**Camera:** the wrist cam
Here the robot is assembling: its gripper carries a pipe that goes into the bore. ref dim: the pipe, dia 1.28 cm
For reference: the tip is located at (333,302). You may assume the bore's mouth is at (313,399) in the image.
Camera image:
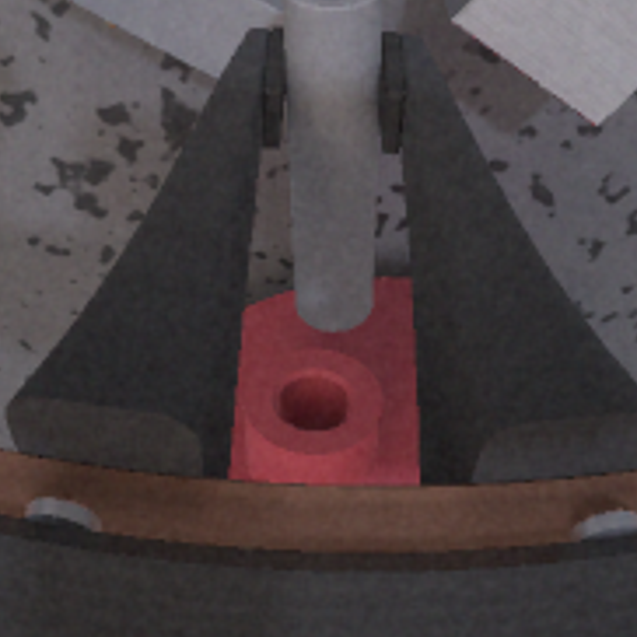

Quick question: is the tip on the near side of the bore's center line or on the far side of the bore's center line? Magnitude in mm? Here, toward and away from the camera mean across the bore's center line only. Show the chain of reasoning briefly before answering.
Tip at (333,302), bore at (313,399)
Gap along the axis ≈ 30.5 mm
Pushed straight in, it lands at (326,403)
Its miss has a component of 3.7 px to the near side
Scale that way ≈ 4.03 px/mm
Offset = 3.7 / 4.03 = 0.9 mm
So: near side, 0.9 mm
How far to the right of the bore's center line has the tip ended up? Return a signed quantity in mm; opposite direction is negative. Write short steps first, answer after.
Tip at (333,302), bore at (313,399)
Gap along the axis ≈ 30.5 mm
Pushed straight in, it lands at (326,403)
Its miss has a component of 13.4 px right
Scale that way ≈ 5.3 px/mm
Offset = 13.4 / 5.3 = 2.5 mm
So: 2.5
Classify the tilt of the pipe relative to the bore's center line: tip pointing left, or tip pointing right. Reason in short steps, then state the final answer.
Tip at (333,302)
50 mm back along its center line: (332,63)
If it were straight, that would be at (349,55)
The difference has a component of 16.1 px left
At about 7.41 px/mm, that's 16.1 / 7.41 = 2.2 mm
Its rear end leans asin(2.2 / 50) = 3° that way, so its tip points right
So: right
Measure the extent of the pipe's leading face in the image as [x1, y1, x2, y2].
[295, 275, 372, 331]
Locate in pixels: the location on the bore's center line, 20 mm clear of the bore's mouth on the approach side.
(317,336)
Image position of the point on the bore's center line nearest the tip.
(319,297)
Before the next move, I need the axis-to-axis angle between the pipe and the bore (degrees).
3°
